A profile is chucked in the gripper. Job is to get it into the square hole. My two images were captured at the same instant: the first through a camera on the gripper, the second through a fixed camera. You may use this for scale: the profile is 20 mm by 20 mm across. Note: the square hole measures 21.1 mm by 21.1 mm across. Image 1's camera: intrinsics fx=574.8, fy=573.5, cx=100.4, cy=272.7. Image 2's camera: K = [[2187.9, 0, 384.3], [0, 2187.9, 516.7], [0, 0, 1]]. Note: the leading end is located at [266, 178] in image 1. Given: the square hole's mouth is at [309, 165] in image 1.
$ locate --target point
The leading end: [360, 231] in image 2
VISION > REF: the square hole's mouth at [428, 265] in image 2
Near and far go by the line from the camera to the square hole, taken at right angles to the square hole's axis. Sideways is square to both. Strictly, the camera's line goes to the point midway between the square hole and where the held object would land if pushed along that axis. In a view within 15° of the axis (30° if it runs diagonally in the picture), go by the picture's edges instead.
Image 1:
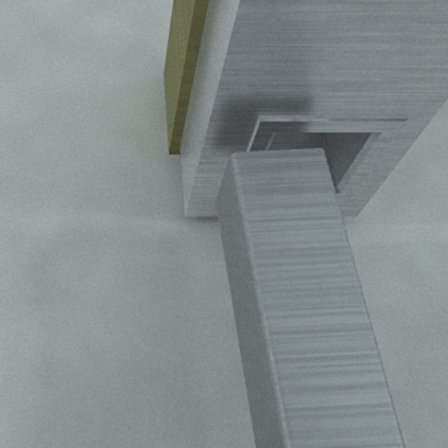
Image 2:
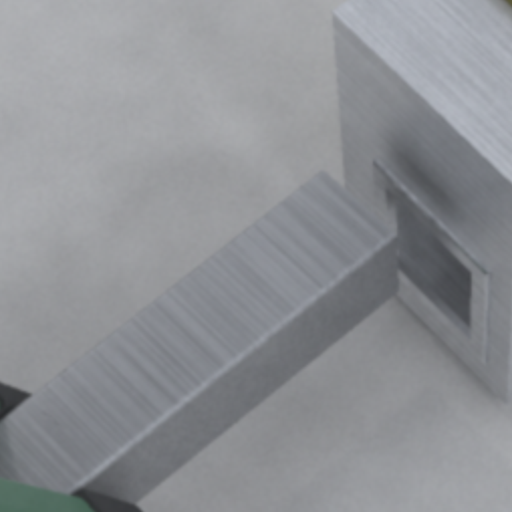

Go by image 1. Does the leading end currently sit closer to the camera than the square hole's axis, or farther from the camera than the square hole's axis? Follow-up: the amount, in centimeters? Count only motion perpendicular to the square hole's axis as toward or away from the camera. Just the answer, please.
0.78 cm closer
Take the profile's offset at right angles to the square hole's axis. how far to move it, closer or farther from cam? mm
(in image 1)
farther, 7.8 mm
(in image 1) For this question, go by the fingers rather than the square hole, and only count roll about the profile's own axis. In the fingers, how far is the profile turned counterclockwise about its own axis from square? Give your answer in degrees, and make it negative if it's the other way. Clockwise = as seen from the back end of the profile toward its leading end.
0
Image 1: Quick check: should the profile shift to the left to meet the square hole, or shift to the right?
It should shift to the right.
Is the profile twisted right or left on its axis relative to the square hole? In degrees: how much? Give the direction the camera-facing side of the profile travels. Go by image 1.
0°
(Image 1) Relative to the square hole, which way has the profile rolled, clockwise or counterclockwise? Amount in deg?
0°
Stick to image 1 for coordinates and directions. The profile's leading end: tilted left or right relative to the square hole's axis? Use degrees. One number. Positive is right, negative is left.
-3
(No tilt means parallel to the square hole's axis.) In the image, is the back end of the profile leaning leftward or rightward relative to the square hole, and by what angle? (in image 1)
Rightward, 3°
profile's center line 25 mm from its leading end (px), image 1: [288, 278]
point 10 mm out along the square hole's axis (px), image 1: [316, 201]
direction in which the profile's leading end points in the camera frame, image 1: [-0.05, -0.90, 0.43]
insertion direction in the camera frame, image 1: [0.00, -0.90, 0.43]
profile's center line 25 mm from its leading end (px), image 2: [257, 313]
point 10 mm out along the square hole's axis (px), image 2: [386, 296]
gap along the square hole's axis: 0.63 cm
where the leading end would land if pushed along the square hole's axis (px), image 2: [386, 213]
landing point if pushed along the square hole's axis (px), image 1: [263, 155]
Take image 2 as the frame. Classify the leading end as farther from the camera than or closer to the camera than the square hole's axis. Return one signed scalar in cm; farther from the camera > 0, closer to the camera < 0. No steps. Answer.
+0.20
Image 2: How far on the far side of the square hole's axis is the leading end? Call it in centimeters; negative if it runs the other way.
+0.20
